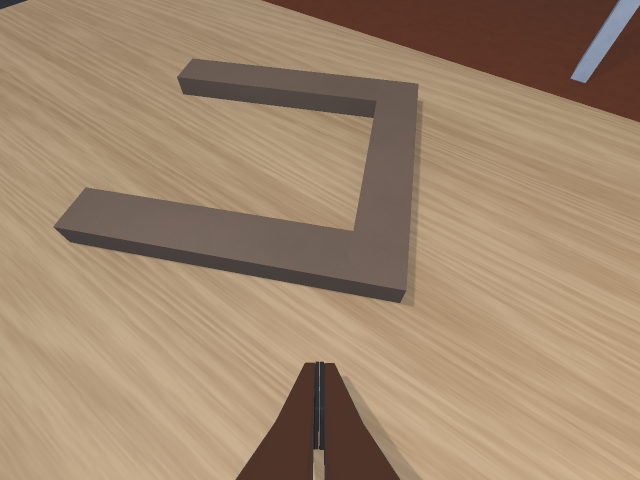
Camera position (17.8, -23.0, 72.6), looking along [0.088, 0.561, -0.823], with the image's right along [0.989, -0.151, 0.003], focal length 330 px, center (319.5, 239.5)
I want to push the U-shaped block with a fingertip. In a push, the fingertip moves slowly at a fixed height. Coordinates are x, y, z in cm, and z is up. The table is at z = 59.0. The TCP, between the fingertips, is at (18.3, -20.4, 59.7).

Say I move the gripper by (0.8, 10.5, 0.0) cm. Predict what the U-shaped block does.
It slides along with almost no turn.
